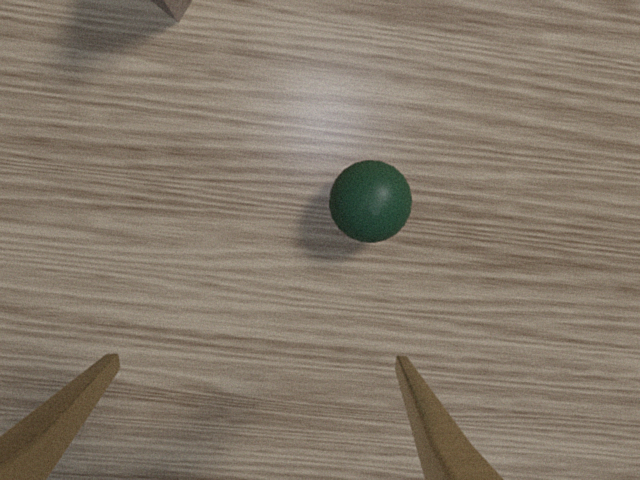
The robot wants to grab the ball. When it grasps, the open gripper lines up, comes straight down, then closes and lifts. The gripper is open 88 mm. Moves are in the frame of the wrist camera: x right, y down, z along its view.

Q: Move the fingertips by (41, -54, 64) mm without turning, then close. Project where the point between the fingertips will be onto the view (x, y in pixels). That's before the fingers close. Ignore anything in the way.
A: (365, 208)

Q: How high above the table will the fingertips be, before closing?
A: 23 mm

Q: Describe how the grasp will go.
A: It's held firmly, and lifts cleanly.

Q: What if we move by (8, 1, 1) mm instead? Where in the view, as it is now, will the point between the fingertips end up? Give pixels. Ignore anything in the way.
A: (282, 363)

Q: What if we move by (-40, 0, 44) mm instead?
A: (178, 331)

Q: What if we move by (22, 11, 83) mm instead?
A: (324, 337)

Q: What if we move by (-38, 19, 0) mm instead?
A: (140, 421)
